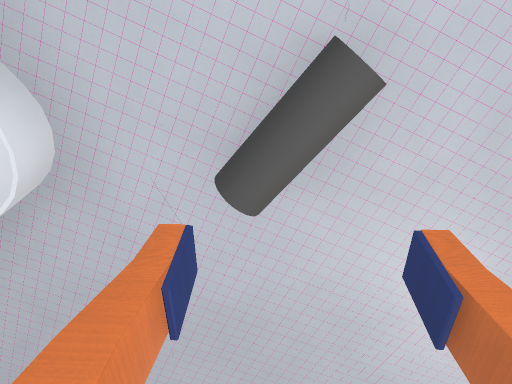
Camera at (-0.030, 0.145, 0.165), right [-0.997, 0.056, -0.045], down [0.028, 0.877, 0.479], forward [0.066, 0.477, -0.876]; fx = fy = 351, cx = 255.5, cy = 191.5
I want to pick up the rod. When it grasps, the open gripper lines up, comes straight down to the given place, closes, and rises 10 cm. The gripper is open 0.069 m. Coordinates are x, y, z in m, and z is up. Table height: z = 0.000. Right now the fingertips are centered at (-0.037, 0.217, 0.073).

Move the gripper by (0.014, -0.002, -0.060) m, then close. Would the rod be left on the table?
No

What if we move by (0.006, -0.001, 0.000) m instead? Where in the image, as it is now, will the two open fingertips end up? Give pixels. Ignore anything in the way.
(177, 247) and (388, 252)

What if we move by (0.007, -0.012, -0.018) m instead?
(181, 191) and (375, 194)
